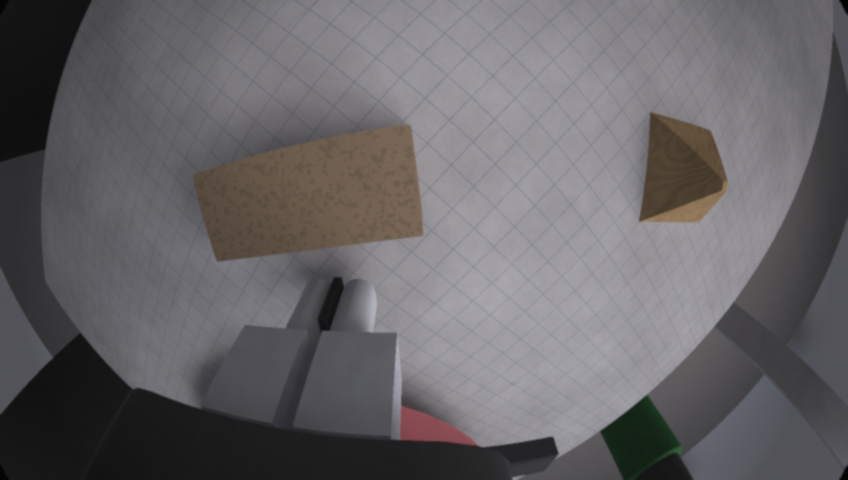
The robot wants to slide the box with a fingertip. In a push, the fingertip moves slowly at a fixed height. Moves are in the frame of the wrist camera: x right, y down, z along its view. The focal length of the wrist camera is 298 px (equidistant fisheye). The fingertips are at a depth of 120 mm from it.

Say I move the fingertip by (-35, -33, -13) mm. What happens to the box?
It slides, and turns clockwise by about 25° (seen from above).

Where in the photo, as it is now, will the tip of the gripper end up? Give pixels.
(252, 216)
